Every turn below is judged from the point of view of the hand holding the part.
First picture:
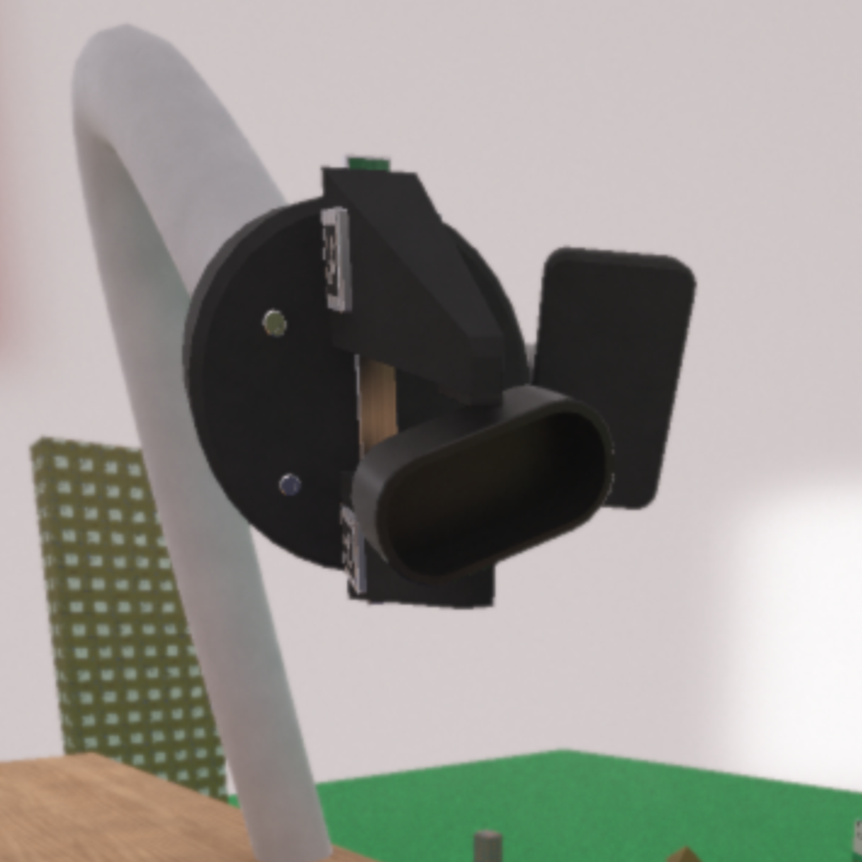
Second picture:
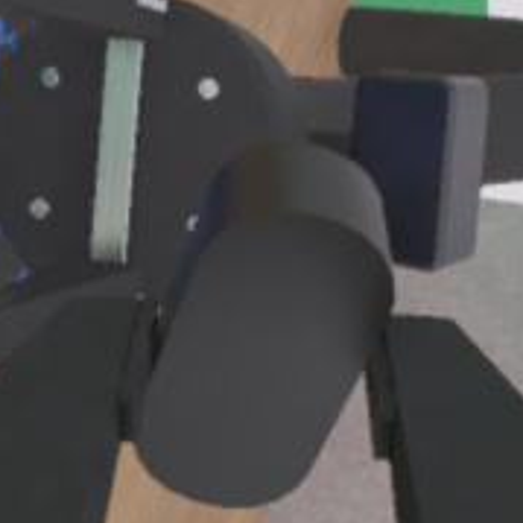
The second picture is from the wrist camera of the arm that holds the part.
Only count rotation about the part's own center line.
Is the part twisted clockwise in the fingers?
Yes
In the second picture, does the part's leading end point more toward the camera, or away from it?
Away
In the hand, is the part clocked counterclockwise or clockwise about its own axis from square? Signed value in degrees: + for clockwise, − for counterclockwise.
18
